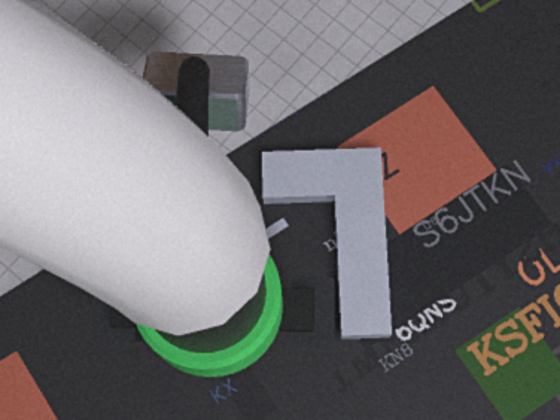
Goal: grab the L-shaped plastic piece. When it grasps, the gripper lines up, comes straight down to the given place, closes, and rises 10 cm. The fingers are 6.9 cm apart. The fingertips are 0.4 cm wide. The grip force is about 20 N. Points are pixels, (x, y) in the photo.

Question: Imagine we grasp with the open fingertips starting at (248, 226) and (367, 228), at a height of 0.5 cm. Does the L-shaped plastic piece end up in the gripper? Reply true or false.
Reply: false
